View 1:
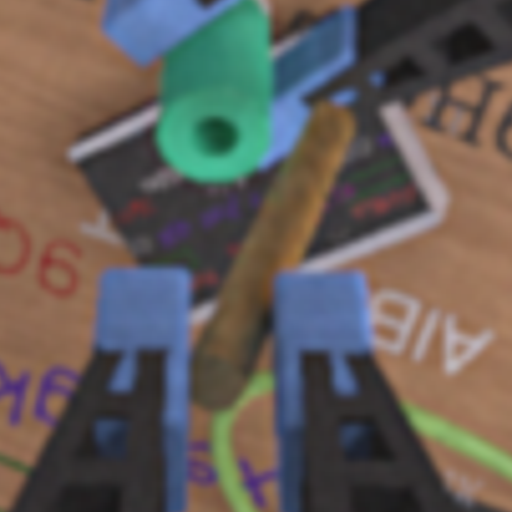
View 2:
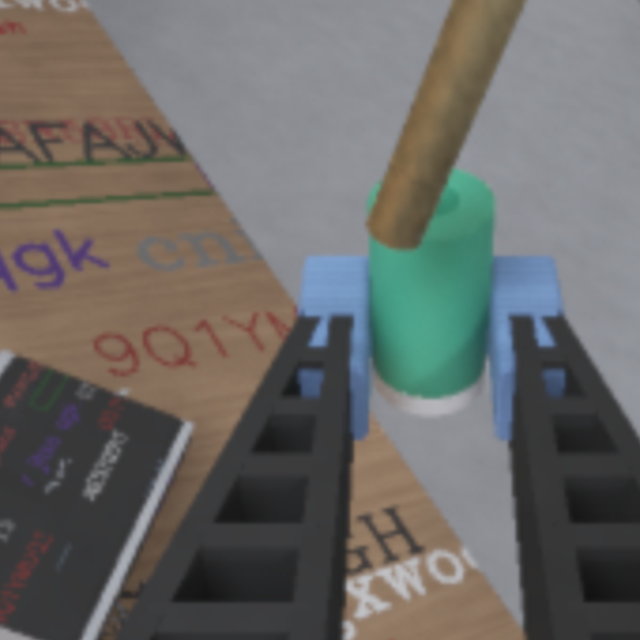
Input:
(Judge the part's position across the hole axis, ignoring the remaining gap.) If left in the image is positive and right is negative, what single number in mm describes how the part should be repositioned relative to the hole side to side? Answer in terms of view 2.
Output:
-4.6 mm

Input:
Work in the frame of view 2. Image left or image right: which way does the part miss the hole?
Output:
Image left

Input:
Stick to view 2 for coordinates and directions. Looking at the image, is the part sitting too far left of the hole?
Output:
Yes

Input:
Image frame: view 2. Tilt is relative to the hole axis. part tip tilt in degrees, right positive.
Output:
-19

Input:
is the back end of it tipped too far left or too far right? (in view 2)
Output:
right

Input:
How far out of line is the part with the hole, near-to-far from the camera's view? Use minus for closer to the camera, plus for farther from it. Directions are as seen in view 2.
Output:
-17.6 mm

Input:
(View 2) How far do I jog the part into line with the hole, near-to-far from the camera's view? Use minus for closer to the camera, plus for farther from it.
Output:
+17.6 mm

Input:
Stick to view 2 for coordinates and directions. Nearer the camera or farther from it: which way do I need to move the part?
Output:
Farther from it.
